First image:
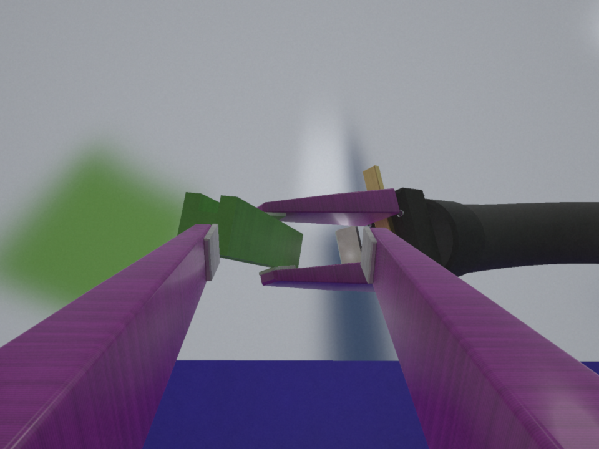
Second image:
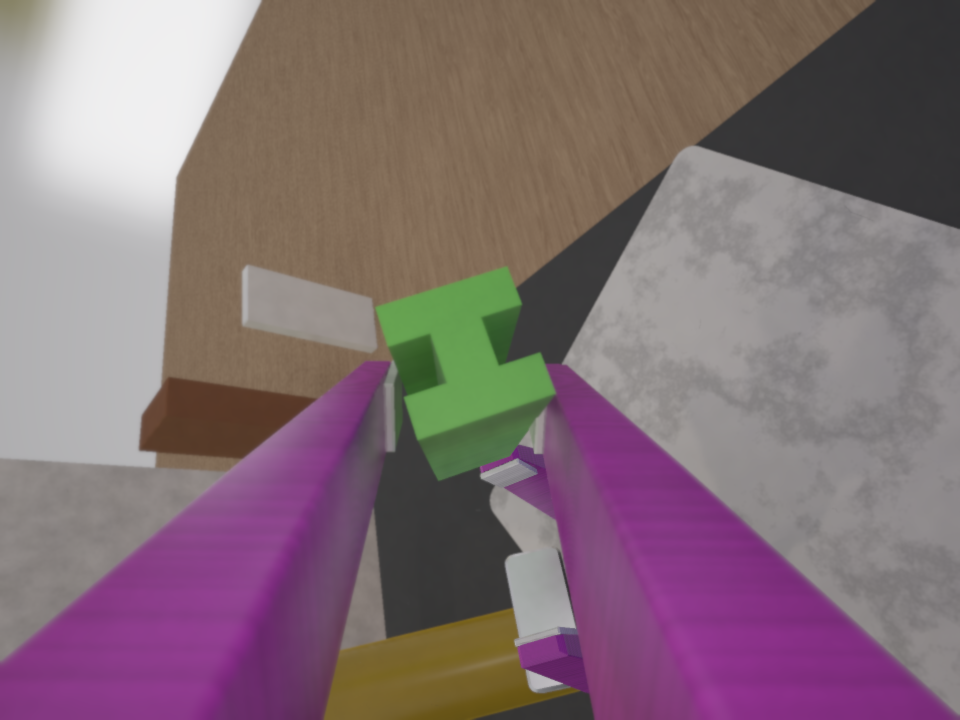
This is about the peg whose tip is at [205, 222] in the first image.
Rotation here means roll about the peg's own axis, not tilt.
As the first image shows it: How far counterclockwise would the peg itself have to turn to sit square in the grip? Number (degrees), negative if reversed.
20

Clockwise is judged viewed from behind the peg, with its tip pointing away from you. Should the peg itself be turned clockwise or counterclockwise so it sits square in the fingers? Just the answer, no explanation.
Clockwise

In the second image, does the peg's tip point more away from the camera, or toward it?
Away

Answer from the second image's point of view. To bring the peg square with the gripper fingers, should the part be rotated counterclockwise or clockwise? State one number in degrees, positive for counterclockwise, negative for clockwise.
-20

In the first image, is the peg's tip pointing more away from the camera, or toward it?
Toward
